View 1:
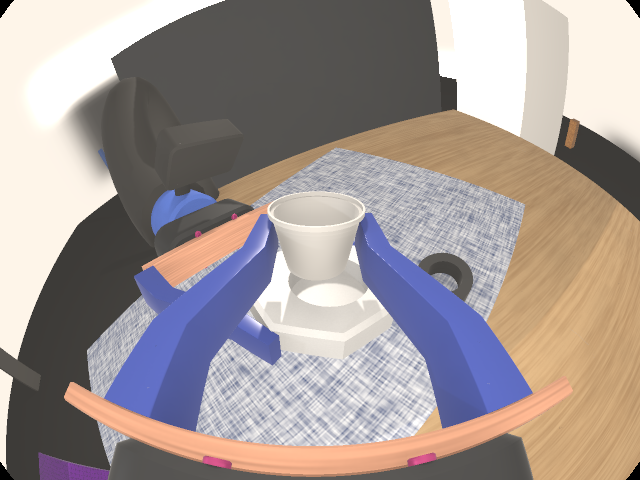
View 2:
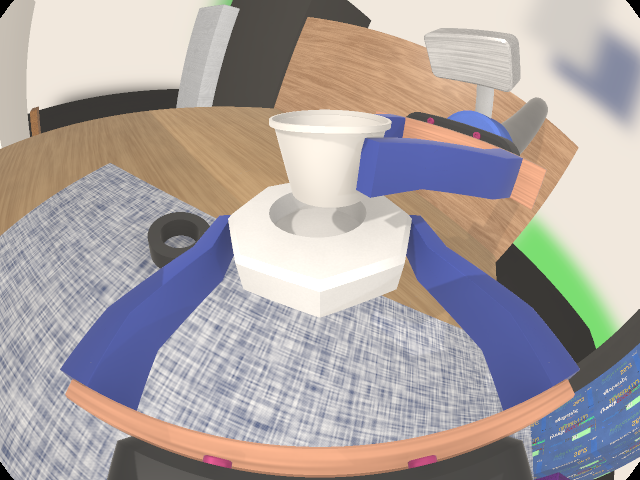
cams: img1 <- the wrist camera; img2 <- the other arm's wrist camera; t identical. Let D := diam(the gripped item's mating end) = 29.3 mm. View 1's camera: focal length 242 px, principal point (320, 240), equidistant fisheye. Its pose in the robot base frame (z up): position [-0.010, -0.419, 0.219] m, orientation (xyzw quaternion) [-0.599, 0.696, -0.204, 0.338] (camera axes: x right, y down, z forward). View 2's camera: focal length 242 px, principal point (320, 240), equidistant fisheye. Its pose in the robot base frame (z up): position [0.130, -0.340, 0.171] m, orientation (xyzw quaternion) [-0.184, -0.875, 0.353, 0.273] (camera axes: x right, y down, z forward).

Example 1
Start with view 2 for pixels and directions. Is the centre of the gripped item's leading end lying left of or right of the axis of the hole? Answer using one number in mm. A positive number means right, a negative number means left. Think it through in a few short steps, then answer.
Leading end at (329, 189), hole at (317, 208)
Gap along the axis ≈ 11.3 mm
Pushed straight in, it lands at (328, 213)
Its miss has a component of 10.8 px right
Scale that way ≈ 2.33 px/mm
Offset = 10.8 / 2.33 = 4.6 mm
So: 4.6
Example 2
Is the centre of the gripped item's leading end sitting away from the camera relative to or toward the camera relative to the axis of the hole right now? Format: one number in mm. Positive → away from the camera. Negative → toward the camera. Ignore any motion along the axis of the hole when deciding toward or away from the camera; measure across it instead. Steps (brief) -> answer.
View 2: leading end at (329, 189), hole at (317, 208)
View 1: leading end at (316, 262), hole at (328, 278)
Let g be the gap along the axis, d the offset away from view 2's camera, and s the offset to the right in view 2
s ≈ 4.6 mm
In view 2 it looks 7.5 mm out along the axis: 0.87 g + 0.49 d - 0.01 s = 7.5
In view 1 it looks -6.2 mm across the axis (right is positive): 0.86 d - 0.51 s = -6.2
Solving: g = 11.2 mm, d = -4.5 mm
So: -4.5
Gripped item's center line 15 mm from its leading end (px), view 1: (316, 235)
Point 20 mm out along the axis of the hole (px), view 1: (329, 245)
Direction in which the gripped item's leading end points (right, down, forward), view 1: [0.00, 0.88, 0.48]
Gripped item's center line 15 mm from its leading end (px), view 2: (329, 153)
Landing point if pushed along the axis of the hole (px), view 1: (316, 280)
